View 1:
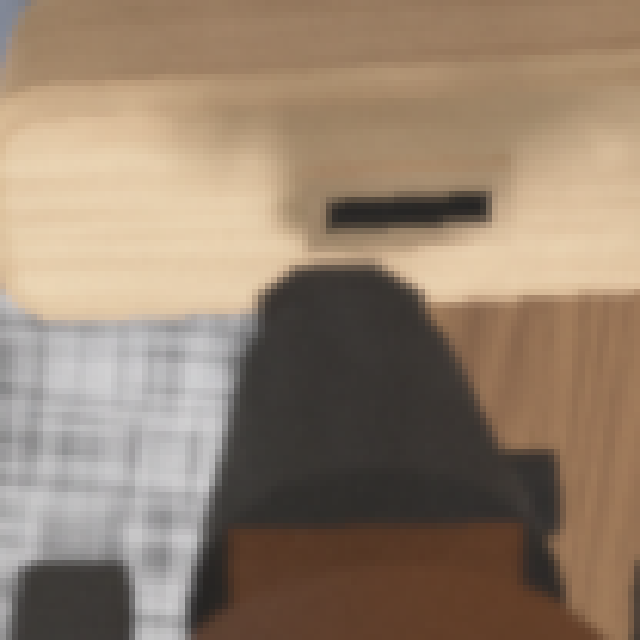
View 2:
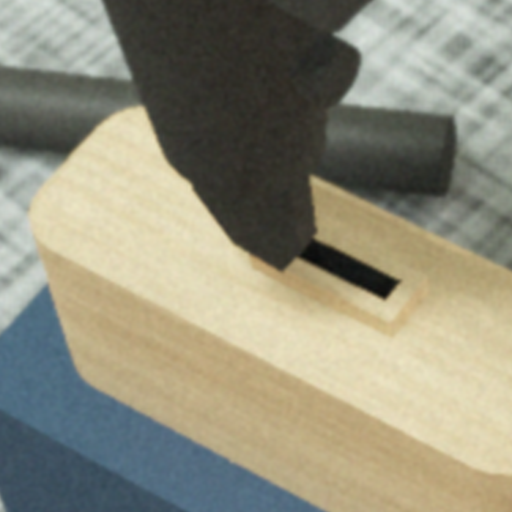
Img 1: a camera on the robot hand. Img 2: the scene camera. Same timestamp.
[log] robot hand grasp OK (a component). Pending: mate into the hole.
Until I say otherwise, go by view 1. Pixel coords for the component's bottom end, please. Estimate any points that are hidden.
(335, 269)
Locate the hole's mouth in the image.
(408, 211)
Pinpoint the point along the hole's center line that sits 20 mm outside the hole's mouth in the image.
(425, 339)
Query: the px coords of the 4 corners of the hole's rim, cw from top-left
(324, 199), (491, 189), (492, 223), (326, 232)
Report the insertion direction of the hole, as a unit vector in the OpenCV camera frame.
[0.01, -0.33, 0.94]
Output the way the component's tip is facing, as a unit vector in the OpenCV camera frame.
[-0.01, -0.33, 0.95]
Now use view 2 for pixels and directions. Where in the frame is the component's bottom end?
(261, 254)
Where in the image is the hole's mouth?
(337, 263)
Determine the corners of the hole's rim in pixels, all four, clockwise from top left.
(291, 226), (402, 280), (385, 301), (273, 246)
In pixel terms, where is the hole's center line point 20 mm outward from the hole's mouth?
(314, 118)
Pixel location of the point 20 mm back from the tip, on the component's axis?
(237, 109)
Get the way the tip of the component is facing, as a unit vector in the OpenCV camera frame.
[-0.01, 0.61, 0.80]
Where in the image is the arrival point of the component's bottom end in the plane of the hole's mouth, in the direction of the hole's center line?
(263, 265)
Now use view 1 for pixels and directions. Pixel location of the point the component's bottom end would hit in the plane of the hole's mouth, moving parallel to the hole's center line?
(334, 259)
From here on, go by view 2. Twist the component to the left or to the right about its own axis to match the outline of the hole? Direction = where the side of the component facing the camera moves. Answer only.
right
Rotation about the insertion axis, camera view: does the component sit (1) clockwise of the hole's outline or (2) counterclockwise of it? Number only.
1
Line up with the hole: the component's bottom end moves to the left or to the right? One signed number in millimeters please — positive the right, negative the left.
6.5
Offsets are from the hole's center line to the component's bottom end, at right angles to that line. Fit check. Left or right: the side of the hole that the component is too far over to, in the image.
Left
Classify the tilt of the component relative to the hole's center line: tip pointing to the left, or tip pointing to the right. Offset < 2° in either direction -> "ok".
ok
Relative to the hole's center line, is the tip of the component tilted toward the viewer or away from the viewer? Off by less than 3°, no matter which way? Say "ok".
ok
